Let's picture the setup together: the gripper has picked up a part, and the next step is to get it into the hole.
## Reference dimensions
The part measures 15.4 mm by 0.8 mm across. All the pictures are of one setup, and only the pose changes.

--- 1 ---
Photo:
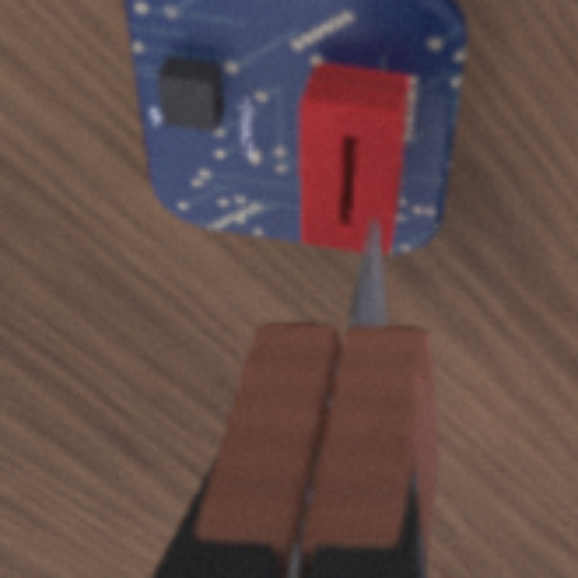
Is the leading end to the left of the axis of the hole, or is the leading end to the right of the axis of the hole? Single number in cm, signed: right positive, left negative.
0.55
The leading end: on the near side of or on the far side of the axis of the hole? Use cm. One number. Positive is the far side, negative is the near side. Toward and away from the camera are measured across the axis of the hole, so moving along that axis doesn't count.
0.43
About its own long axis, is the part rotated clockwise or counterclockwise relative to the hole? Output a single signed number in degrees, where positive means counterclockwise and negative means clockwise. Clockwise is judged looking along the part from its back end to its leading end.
7.7
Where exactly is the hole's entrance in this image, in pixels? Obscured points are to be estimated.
(346, 185)

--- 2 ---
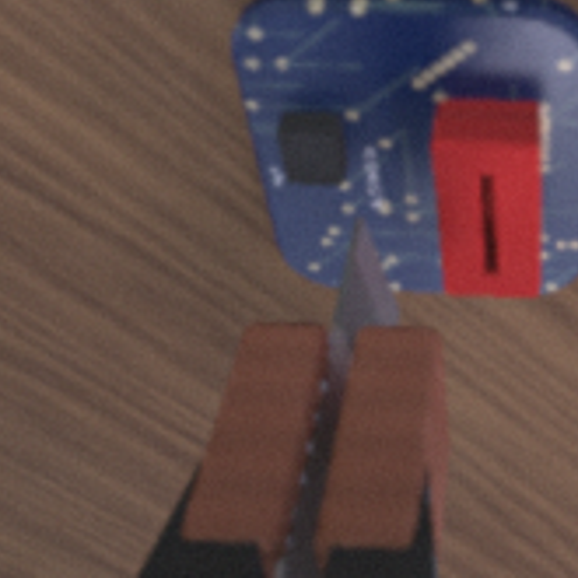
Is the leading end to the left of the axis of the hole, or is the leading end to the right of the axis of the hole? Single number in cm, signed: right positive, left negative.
-1.06
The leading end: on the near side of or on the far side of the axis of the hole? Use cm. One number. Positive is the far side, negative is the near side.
0.80
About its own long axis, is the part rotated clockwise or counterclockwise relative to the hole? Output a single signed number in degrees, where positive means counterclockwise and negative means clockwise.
9.8
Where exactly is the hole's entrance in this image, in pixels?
(488, 227)

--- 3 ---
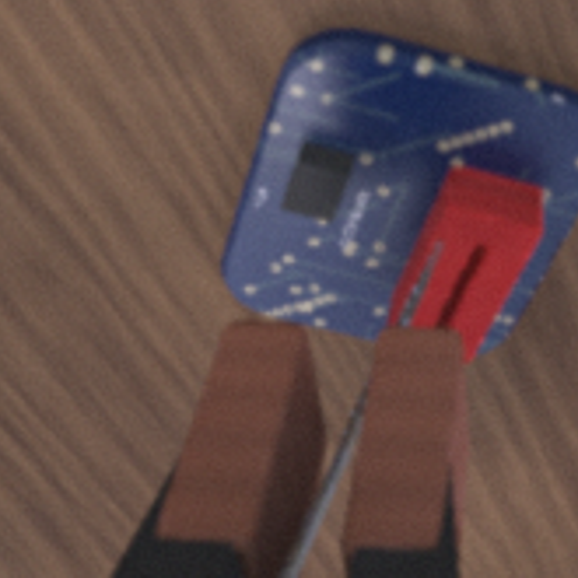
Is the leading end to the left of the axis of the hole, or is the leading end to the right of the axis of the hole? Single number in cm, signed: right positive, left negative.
-0.48
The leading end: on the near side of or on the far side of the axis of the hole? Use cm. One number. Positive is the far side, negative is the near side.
-0.11
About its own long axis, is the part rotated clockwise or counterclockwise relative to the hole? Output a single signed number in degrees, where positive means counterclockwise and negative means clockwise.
-3.5
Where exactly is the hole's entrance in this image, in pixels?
(459, 292)

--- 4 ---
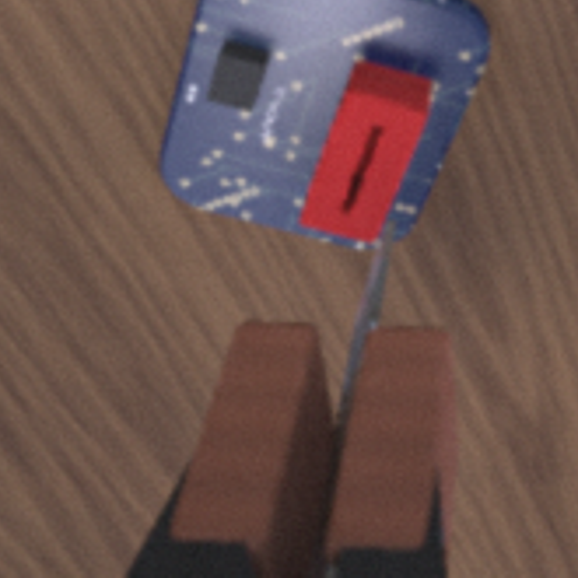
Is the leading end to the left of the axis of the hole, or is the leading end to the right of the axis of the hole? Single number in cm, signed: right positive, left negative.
0.39
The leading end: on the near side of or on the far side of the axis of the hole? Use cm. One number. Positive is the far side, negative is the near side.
-0.68
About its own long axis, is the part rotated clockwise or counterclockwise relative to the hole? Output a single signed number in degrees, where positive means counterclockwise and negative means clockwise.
3.0
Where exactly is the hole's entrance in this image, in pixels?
(360, 172)

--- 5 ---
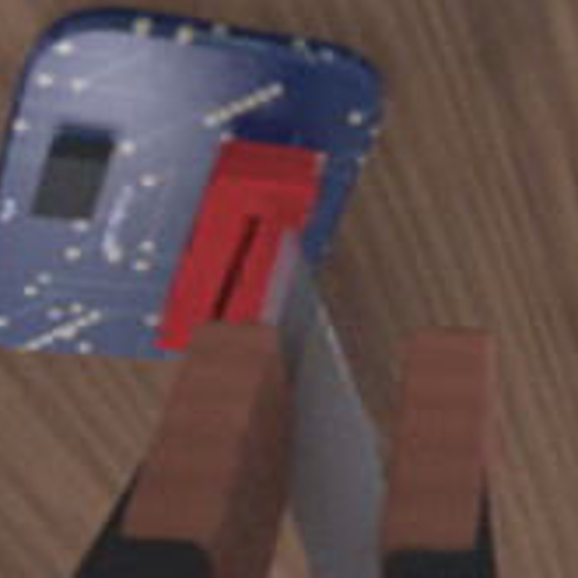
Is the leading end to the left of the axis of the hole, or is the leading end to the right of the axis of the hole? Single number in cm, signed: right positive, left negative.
0.38
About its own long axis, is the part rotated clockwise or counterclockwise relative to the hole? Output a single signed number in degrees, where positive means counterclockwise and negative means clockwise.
0.7
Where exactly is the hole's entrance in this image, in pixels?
(234, 273)
